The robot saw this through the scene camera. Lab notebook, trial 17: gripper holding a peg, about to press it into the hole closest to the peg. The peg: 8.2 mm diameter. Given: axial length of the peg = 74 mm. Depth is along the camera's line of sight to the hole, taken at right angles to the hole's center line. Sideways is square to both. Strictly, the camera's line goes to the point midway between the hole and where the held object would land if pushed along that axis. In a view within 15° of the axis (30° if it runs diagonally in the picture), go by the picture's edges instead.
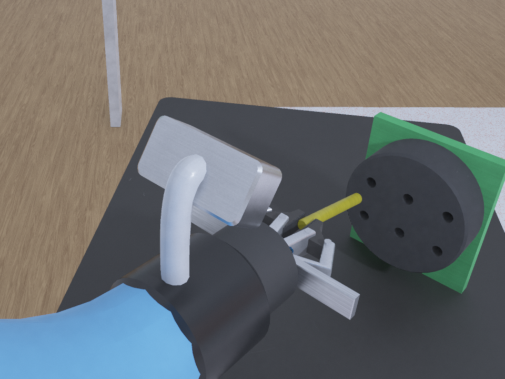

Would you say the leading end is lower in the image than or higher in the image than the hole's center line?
Lower
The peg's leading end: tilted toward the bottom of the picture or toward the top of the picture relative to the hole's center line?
Down
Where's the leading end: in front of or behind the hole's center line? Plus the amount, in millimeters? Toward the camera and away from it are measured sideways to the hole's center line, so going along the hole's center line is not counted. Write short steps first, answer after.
Leading end at (357,198), hole at (370,182)
Gap along the axis ≈ 17.0 mm
Pushed straight in, it lands at (368,189)
Its miss has a component of 5.6 px away from the viewer
Scale that way ≈ 1.03 px/mm
Offset = 5.6 / 1.03 = 5.4 mm
So: Behind, 5.4 mm
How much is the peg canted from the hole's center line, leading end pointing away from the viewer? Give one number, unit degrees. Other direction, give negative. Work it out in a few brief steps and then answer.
If it were straight, the peg would be seen about 41° from end-on
It's seen about 33° from end-on
Its rear end leans 41 - 33 = 8° toward the viewer, so its leading end points away from the viewer
So: +8
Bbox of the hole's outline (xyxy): [365, 177, 376, 187]
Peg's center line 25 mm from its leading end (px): (340,206)
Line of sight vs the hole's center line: 39°
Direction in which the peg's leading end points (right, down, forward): [0.63, -0.23, 0.75]
